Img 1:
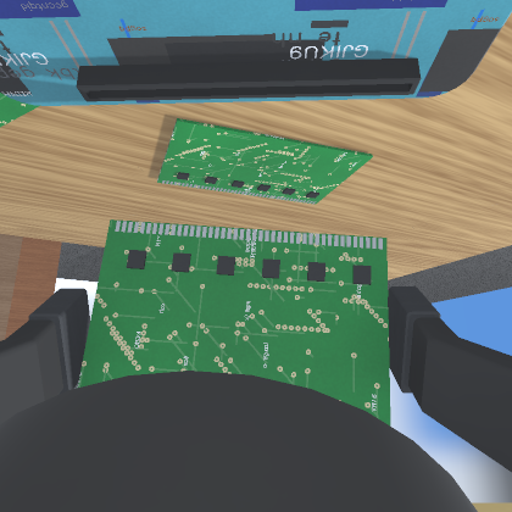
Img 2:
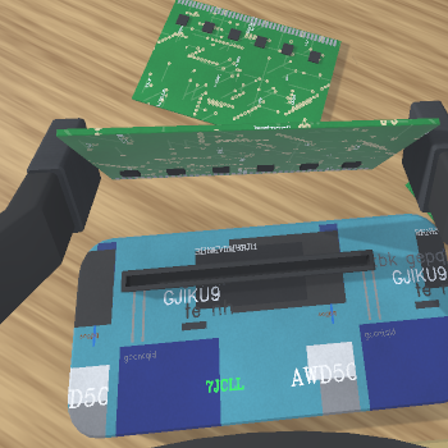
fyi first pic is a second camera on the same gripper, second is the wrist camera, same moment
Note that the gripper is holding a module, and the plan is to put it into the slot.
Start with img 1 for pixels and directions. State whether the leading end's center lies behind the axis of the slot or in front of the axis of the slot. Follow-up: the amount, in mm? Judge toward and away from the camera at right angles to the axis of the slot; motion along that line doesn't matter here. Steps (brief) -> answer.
Leading end at (247, 229), slot at (247, 91)
Gap along the axis ≈ 30.1 mm
Pushed straight in, it lands at (247, 146)
Its miss has a component of 54.7 px away from the viewer
Scale that way ≈ 1.78 px/mm
Offset = 54.7 / 1.78 = 30.7 mm
Answer: behind, 30.7 mm
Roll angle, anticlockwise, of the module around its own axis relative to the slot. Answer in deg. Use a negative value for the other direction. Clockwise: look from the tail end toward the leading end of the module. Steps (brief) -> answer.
Across its leading end, its midline runs from (117, 220) to (379, 237)
Matched to the slot, that would run from (118, 221) to (380, 236)
So it's rolled about 1° clockwise
Answer: -1
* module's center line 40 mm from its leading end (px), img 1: (236, 357)
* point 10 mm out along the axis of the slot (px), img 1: (247, 122)
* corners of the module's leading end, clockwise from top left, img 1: (116, 219), (379, 237), (378, 238), (118, 221)
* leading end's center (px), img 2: (246, 172)
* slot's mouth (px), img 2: (249, 270)
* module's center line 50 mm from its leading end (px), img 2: (254, 136)
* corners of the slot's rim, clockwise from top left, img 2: (127, 275), (367, 255), (369, 265), (126, 286)
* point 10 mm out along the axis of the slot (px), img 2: (248, 270)
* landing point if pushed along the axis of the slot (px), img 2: (249, 185)
